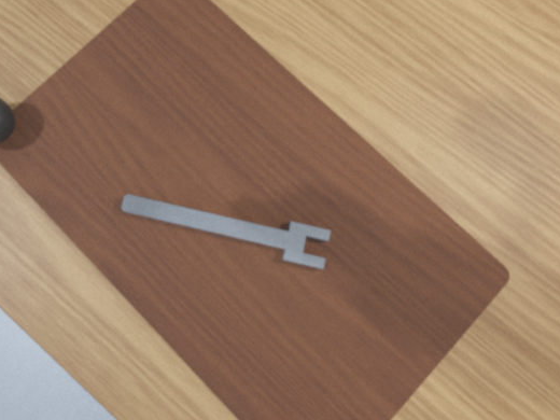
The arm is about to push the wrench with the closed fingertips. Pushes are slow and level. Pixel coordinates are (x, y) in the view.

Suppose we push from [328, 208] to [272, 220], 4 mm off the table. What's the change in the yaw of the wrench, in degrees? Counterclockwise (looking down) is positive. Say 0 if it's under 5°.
0
